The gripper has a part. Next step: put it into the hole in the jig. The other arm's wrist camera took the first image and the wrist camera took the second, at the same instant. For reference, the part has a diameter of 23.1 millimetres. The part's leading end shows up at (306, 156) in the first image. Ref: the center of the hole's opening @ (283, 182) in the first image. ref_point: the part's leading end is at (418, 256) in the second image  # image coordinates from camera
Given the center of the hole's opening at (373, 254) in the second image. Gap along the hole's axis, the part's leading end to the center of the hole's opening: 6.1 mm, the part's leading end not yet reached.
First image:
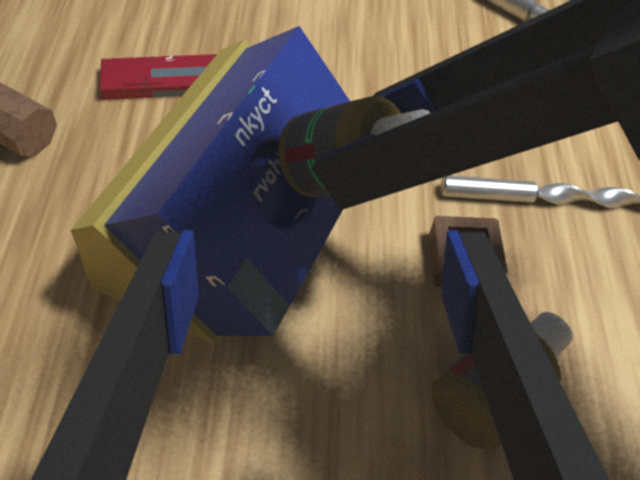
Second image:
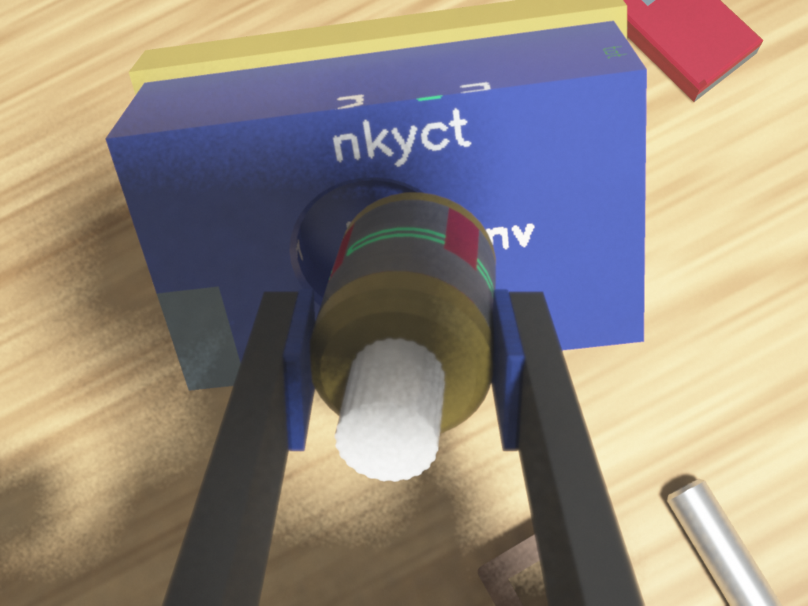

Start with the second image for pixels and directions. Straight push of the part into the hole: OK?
No. Tilt the part's back end 5.7° right, pivoting on its leading end. Shift the part 7 mm left and 3 mm away from the camera. Then push it straight in.
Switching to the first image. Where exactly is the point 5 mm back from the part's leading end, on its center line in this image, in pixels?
(318, 153)
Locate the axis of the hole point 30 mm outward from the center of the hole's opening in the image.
(367, 164)
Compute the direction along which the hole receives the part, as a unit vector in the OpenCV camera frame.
[-0.73, 0.09, 0.68]
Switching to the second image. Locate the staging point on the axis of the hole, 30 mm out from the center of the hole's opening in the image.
(367, 369)
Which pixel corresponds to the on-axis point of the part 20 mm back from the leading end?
(405, 332)
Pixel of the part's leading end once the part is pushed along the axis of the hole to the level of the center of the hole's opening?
(417, 236)
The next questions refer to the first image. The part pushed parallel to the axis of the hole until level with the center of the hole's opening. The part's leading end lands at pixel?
(290, 159)
